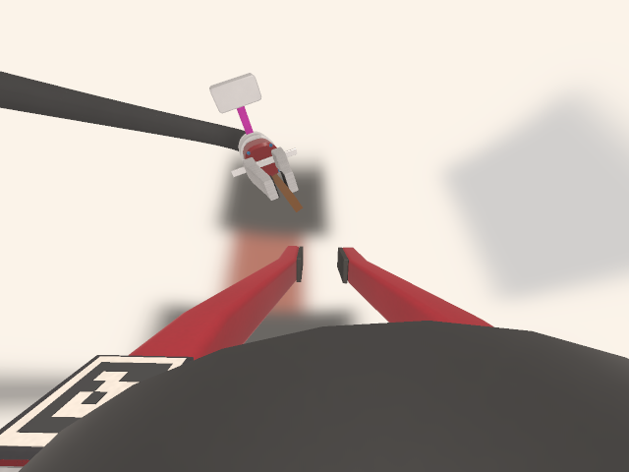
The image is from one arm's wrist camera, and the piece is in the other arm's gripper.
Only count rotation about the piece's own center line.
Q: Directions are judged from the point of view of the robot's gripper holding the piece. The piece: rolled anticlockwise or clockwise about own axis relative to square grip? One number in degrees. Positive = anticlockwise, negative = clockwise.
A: -15
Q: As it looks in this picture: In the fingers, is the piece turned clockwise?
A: No
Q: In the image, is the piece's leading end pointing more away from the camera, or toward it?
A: Toward
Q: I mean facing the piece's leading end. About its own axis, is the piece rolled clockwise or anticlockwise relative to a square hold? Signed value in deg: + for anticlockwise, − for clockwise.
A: 15
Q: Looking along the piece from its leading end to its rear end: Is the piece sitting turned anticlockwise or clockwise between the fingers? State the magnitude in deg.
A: 15° anticlockwise
